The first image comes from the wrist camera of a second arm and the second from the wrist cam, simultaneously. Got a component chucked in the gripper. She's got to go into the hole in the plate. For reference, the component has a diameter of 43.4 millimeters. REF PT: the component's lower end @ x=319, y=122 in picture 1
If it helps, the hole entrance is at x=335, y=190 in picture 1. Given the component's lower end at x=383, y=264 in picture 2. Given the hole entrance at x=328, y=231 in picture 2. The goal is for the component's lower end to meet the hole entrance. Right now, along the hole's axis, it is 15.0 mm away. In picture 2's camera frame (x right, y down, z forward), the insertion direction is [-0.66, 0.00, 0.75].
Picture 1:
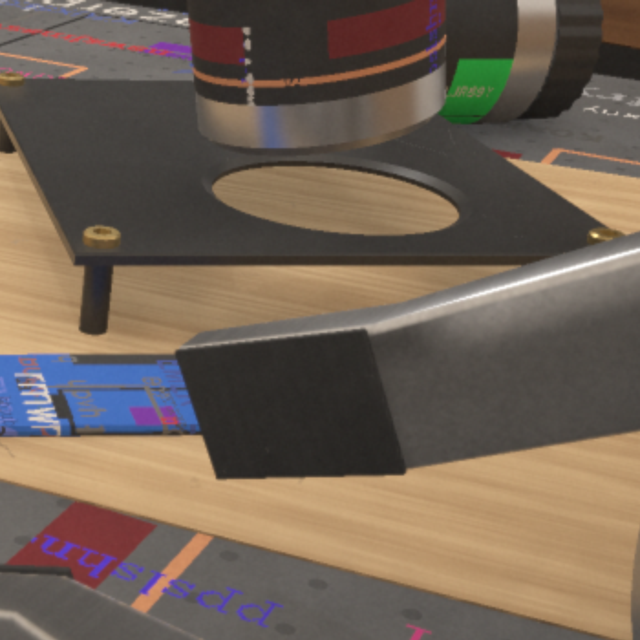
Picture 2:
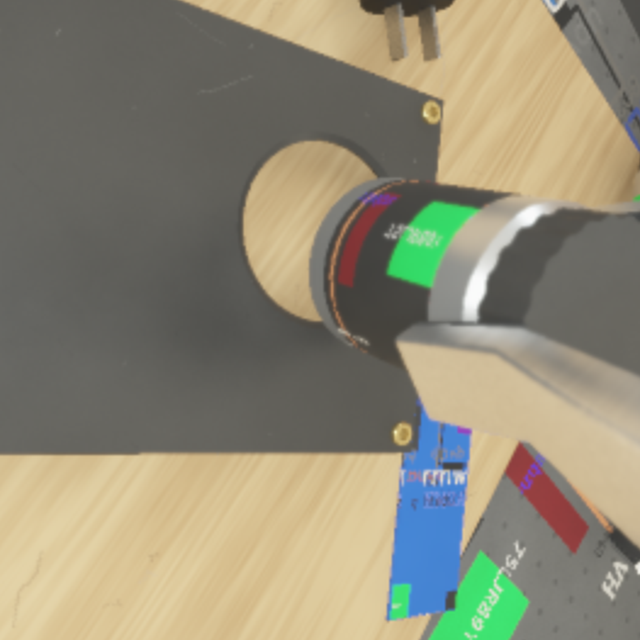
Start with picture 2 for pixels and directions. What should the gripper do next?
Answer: Swing the component's tail end 11° toward the top of the picture and 5° further from the camera, pivoting on its leading end. Shift the component 10 mm toward the top of the picture and 5 mm nearer to the camera. Then slide it straight in.
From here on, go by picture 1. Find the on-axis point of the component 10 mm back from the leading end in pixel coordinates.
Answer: x=317, y=66
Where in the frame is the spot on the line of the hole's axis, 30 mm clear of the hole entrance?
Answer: x=363, y=29
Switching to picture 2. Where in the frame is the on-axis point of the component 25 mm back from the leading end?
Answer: x=442, y=281
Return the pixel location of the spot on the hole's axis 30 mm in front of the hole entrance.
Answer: x=400, y=222
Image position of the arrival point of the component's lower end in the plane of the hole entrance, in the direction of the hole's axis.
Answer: x=348, y=266
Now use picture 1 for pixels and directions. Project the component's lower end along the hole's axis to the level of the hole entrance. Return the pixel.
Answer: x=306, y=202
